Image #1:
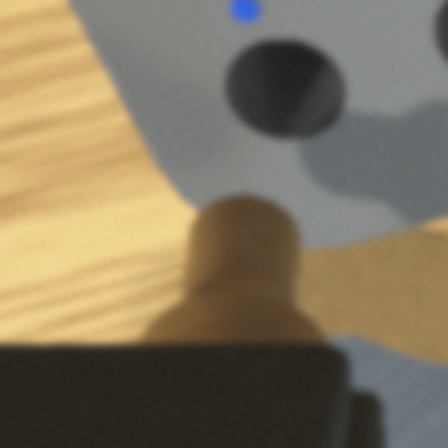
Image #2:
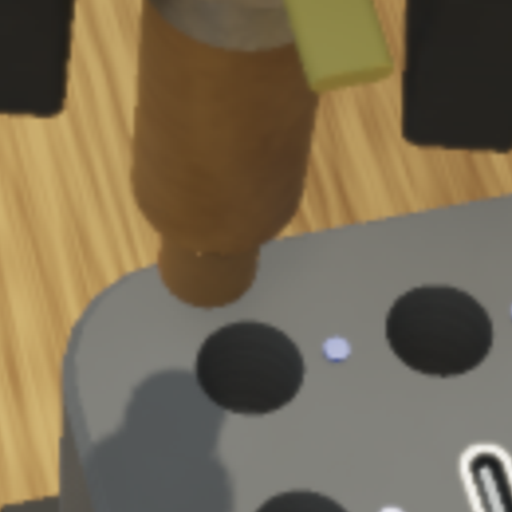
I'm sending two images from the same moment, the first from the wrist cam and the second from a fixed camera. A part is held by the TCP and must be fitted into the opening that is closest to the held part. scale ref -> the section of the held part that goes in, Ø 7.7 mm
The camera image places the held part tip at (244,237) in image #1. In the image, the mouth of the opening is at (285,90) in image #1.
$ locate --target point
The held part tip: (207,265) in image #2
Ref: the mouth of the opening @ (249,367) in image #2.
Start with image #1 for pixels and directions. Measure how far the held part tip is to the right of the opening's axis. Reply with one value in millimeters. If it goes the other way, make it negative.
-0.5
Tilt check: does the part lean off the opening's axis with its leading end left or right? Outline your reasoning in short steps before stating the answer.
Leading end at (244,237)
10 mm back along its center line: (237,330)
If it were straight, that would be at (223,331)
The difference has a component of 13.4 px right
At about 15.78 px/mm, that's 13.4 / 15.78 = 0.8 mm
Its back end leans asin(0.8 / 10) = 5° that way, so its leading end points left
Final answer: left
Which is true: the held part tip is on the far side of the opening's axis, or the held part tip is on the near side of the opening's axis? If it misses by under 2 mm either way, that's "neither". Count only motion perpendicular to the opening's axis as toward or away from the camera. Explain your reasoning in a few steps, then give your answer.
Image #1: leading end at (244,237), opening at (285,90)
Image #2: leading end at (207,265), opening at (249,367)
Let g be the gap along the axis, d the offset away from image #1's camera, and s the offset to the right in image #1
s ≈ -0.5 mm
In image #1 it looks 10.4 mm out along the axis: 0.56 g + 0.83 d = 10.4
In image #2 it looks -4.2 mm across the axis (right is positive): -0.98 d - 0.21 s = -4.2
Solving: g = 12.1 mm, d = 4.4 mm
Final answer: far side
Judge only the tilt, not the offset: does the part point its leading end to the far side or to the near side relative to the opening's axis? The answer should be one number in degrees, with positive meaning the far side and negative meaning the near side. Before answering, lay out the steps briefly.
If it were straight, the part would be seen about 38° from end-on
It's seen about 36° from end-on
Its back end leans 38 - 36 = 2° to the near side, so its leading end points to the far side
Final answer: 2
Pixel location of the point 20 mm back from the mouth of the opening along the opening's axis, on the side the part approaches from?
(247,261)
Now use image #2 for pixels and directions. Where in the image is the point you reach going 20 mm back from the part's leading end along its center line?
(222,137)
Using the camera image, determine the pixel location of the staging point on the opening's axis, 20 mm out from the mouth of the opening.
(267,231)
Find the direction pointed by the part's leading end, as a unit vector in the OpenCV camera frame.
[-0.04, 0.43, 0.90]
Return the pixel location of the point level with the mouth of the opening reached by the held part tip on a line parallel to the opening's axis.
(199,346)
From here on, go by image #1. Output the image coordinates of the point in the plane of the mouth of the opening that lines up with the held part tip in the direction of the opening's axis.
(267,138)
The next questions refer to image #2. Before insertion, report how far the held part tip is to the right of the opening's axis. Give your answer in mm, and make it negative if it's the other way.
-4.2
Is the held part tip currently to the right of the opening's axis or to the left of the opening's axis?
left
